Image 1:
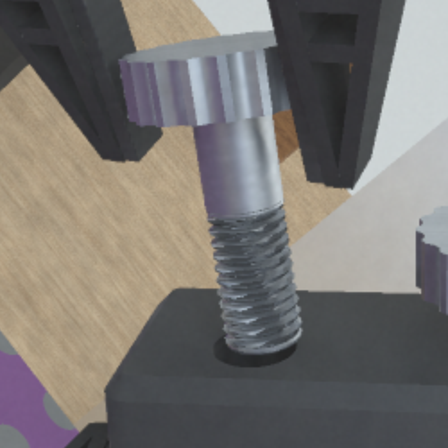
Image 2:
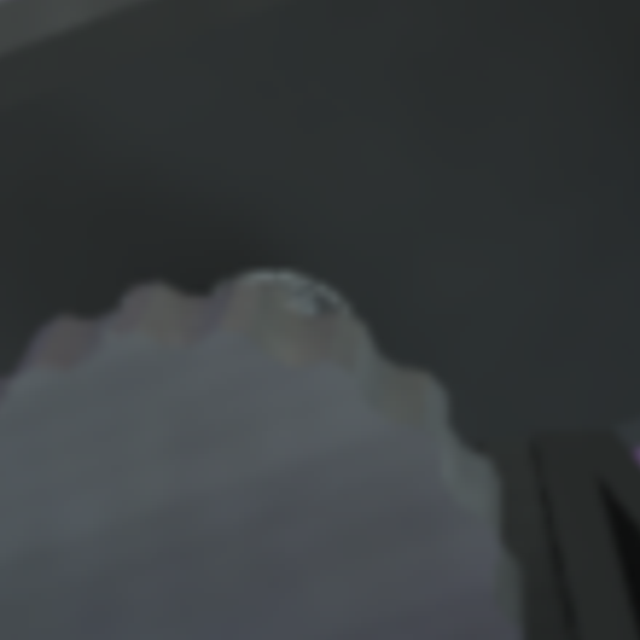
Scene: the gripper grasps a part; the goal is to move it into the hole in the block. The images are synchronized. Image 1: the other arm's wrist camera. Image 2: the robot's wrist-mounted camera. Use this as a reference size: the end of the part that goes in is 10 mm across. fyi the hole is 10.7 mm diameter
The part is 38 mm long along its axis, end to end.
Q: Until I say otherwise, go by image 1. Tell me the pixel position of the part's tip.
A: (264, 339)

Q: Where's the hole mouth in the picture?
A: (254, 346)

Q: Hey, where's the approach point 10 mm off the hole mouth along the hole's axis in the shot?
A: (251, 273)

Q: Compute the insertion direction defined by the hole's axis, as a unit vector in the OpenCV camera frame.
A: [0.02, 0.96, 0.27]

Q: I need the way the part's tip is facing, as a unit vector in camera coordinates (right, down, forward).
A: [0.12, 0.97, 0.22]

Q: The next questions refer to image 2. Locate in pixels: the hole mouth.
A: (257, 386)

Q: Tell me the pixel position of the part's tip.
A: (274, 367)

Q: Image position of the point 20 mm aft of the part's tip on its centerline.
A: (239, 496)

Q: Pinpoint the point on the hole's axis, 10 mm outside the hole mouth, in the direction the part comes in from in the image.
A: (264, 448)

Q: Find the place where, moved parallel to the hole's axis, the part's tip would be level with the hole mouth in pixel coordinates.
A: (274, 363)

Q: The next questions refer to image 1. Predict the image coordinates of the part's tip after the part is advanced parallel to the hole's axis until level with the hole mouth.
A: (265, 344)

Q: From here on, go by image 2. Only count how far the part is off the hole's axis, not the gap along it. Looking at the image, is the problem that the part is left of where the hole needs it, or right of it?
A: It's right of it.

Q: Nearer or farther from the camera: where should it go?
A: farther

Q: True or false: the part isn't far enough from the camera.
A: True

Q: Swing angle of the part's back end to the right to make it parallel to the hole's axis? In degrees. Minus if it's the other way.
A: 7

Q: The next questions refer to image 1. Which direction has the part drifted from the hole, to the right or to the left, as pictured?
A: It has drifted to the right.

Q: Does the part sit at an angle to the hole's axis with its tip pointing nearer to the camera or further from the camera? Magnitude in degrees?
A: 3 degrees nearer
